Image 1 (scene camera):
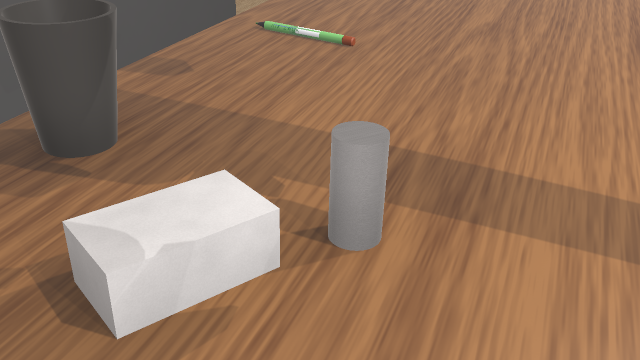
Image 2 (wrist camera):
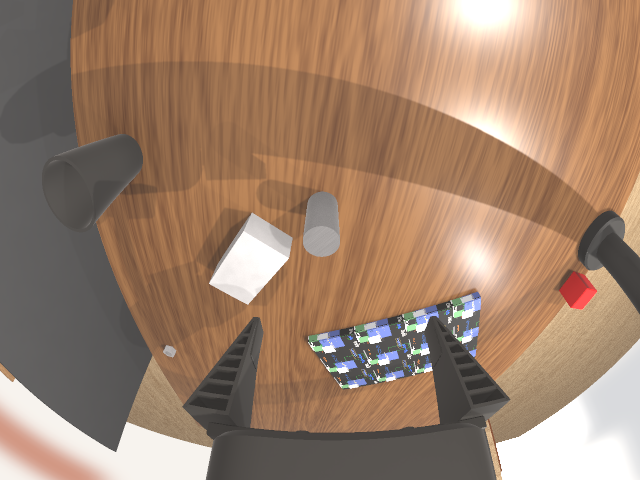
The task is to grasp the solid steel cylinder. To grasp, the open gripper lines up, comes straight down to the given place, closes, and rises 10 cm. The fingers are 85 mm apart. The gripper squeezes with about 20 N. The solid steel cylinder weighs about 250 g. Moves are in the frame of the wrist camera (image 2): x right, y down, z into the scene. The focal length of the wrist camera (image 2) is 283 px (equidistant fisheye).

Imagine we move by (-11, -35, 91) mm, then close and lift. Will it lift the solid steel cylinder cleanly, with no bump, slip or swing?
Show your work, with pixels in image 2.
Open fingertips: (270, 250) and (374, 250)
Their height above the table: 42 mm
Way in: clear.
The fingers overlap it by 15 mm from their tips.
They meet a corner or a slope.
That's too steep for friction to hold.
Answer: No.
